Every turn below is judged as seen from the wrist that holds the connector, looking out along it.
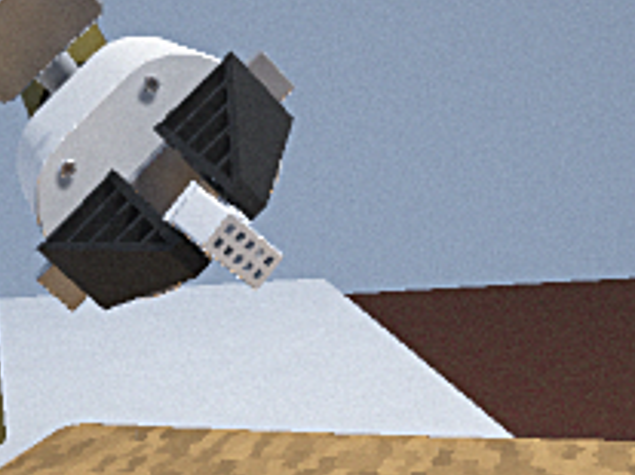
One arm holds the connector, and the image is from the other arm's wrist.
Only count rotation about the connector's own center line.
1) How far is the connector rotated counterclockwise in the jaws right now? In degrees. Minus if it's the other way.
-5
